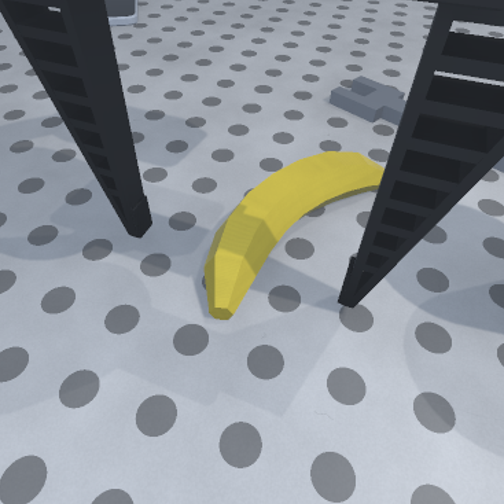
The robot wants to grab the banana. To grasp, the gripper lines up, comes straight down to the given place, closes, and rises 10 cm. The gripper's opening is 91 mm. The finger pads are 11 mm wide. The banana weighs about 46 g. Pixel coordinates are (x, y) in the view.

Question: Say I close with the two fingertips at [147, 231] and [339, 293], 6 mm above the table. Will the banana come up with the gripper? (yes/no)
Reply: yes
